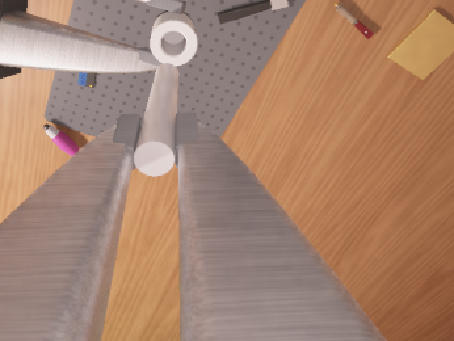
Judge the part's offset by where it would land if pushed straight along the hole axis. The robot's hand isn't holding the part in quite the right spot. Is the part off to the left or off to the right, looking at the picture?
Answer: It's off to the left.
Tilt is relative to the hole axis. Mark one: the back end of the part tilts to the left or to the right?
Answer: left
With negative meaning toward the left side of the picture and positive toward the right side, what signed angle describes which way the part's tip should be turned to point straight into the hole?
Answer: -2°
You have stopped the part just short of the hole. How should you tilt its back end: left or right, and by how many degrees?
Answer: Right, 2°
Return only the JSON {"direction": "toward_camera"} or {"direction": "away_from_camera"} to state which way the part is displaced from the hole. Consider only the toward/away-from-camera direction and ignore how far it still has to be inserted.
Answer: {"direction": "away_from_camera"}
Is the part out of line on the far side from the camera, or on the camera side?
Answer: On the far side from the camera, 8.8 mm.
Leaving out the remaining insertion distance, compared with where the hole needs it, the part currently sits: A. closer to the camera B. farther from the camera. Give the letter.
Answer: B
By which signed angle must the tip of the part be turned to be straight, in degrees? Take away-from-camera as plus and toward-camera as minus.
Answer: -4°
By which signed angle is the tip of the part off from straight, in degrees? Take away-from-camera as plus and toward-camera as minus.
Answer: +4°
